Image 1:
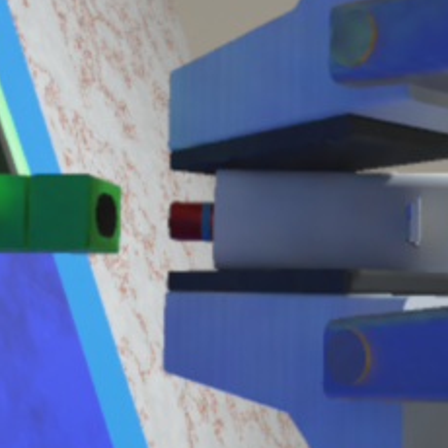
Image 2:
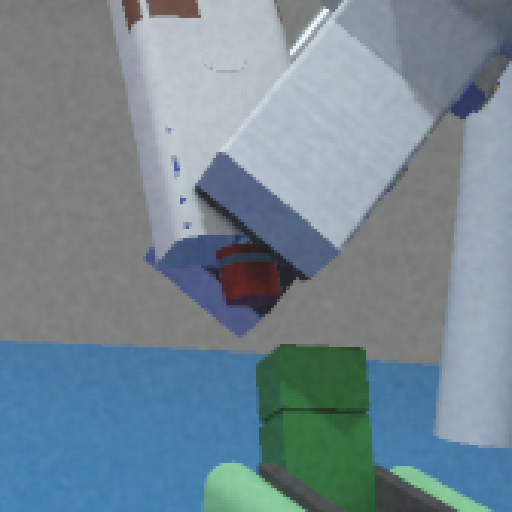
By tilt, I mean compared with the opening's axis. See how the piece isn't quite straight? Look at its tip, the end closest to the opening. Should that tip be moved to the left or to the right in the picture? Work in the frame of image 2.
Left
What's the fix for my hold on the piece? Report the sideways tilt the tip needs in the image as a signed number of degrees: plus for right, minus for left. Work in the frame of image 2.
-6°
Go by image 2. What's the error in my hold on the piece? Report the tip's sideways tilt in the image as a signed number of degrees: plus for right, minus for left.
6°
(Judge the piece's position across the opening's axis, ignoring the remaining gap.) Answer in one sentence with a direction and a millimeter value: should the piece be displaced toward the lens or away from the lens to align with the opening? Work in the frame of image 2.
It should be displaced 2.2 mm away from the lens.
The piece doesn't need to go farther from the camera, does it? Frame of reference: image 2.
Yes, it does.
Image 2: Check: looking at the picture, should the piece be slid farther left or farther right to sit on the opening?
Farther right
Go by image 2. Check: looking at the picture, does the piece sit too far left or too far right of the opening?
Too far left
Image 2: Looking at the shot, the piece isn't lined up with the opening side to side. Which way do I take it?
Right
